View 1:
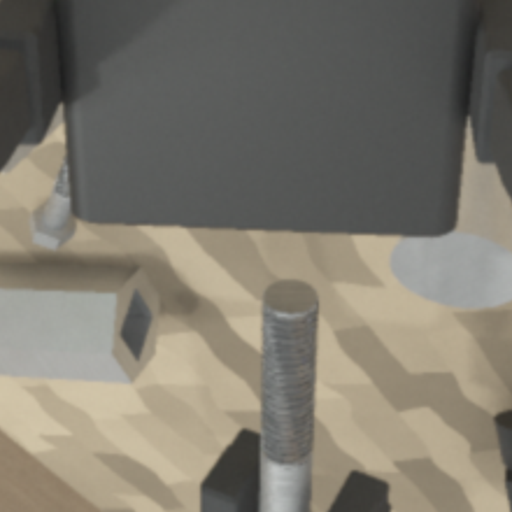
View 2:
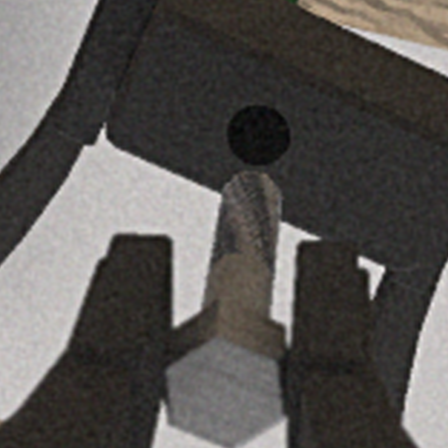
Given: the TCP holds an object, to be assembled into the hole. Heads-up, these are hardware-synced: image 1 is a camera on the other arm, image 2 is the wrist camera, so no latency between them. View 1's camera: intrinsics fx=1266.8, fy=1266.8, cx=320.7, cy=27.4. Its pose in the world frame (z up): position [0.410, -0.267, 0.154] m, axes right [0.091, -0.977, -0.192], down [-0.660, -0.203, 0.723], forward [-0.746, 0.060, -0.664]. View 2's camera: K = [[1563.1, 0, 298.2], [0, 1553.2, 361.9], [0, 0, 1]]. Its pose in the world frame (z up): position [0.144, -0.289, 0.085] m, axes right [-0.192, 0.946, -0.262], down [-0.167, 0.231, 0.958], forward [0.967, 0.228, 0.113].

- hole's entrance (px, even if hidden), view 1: (303, 189)
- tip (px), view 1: (290, 296)
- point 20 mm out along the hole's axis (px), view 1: (299, 343)
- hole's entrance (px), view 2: (258, 135)
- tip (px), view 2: (251, 197)
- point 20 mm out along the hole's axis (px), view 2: (248, 203)
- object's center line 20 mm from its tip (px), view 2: (240, 278)
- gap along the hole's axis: 12 mm
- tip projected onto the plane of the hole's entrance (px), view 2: (257, 158)
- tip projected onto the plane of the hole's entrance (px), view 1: (292, 203)
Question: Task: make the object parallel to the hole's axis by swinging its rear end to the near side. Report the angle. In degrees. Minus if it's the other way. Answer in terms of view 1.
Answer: 0
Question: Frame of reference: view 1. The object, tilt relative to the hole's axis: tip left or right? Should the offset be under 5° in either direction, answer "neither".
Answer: neither
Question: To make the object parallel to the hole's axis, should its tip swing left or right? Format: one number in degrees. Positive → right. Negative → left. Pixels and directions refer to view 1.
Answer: 0
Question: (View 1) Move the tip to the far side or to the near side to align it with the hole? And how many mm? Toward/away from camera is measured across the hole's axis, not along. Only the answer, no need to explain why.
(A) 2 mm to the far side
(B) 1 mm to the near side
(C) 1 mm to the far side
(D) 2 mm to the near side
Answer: A
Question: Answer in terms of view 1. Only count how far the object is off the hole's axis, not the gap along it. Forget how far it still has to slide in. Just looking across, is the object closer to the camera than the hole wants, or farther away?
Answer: closer
